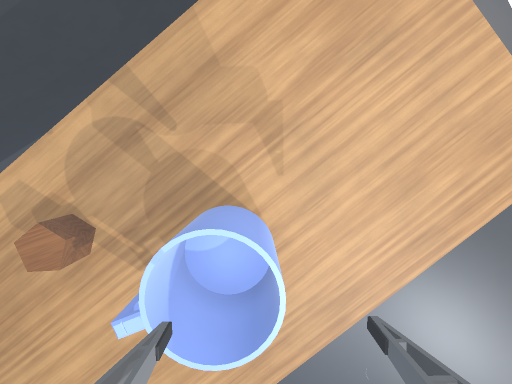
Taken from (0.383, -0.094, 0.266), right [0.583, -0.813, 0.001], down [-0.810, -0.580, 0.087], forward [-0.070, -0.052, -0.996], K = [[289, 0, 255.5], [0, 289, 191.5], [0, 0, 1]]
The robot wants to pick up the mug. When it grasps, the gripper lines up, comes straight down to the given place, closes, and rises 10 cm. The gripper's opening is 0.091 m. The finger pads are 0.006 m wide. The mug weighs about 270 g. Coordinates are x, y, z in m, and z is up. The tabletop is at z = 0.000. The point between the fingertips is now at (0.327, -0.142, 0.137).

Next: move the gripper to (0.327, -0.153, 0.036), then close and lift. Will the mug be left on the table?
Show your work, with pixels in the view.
Open fingertips: (219, 266) and (330, 263)
Their height above the table: 0.036 m
Way in: clear.
The fingers overlap it by 0.065 m from their tips.
Width at the pads: 0.003 m
Once gripped, the pads press on it head-on.
Weight: about 270 g
Center of mass: (216, 270), 0.047 m horizontally from the middle of where it's gripped
The pads can hold that.
Answer: No

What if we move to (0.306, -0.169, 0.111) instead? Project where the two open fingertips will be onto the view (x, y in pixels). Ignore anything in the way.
(204, 356) and (364, 351)

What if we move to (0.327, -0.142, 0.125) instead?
(179, 314) and (357, 309)
